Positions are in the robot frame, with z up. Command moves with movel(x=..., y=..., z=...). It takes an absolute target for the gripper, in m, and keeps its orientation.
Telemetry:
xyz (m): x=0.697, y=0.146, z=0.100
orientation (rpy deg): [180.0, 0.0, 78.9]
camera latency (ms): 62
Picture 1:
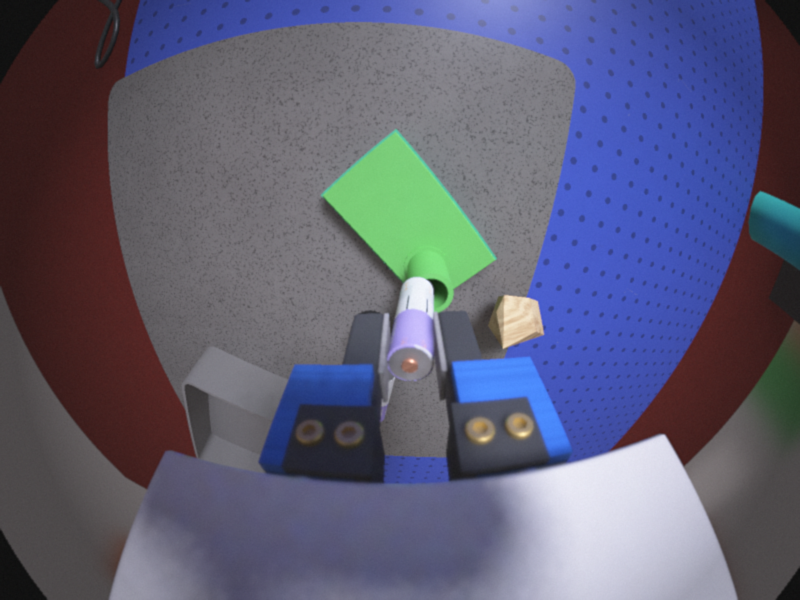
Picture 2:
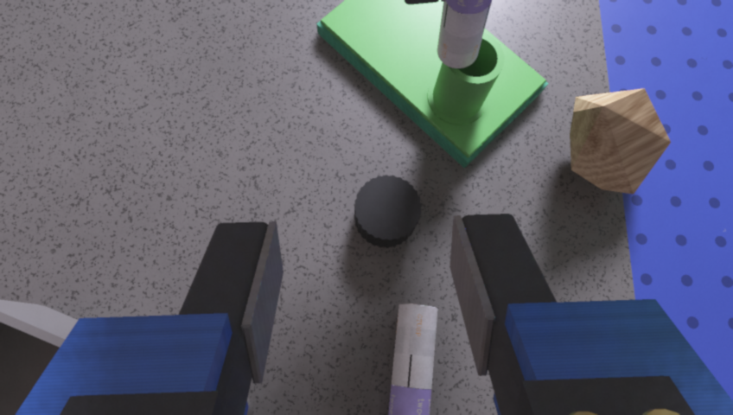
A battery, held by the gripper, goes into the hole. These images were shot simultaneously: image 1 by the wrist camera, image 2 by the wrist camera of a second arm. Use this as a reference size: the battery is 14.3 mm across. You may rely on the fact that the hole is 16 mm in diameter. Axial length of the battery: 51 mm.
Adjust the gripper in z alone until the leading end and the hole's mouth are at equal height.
movel(x=0.697, y=0.146, z=0.099)
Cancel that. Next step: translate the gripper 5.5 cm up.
movel(x=0.697, y=0.146, z=0.155)
